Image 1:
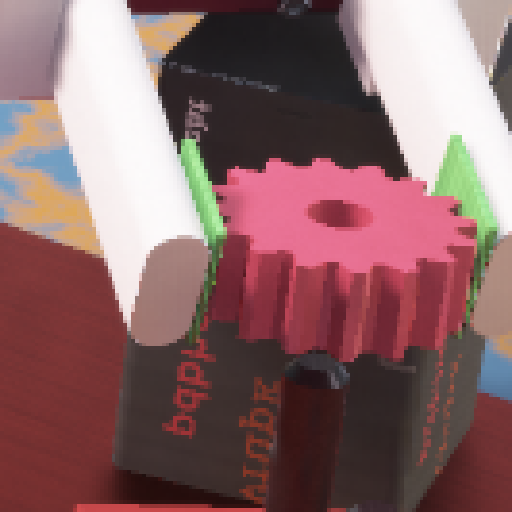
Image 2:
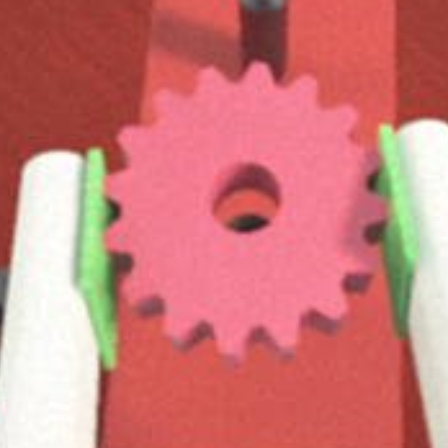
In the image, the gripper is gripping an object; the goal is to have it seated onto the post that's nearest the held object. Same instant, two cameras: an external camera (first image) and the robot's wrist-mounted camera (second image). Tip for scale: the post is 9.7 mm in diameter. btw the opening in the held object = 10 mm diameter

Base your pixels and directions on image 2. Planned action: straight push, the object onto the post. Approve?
Yes. It's lined up and straight, so push it straight on.
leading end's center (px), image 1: (327, 300)
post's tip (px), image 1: (318, 361)
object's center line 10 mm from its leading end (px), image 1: (336, 237)
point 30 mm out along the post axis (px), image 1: (346, 172)
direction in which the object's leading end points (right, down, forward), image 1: [-0.07, 0.86, 0.51]
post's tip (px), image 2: (249, 240)
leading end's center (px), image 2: (247, 224)
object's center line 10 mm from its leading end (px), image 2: (245, 204)
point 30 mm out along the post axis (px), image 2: (245, 182)
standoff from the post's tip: 9.8 mm
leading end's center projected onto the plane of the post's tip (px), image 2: (248, 240)
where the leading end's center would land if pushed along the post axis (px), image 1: (318, 361)
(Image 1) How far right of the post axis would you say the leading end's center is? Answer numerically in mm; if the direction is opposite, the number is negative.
0.1
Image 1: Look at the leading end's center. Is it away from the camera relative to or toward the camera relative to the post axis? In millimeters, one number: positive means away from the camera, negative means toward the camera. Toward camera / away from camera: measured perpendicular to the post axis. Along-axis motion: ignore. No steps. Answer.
0.0
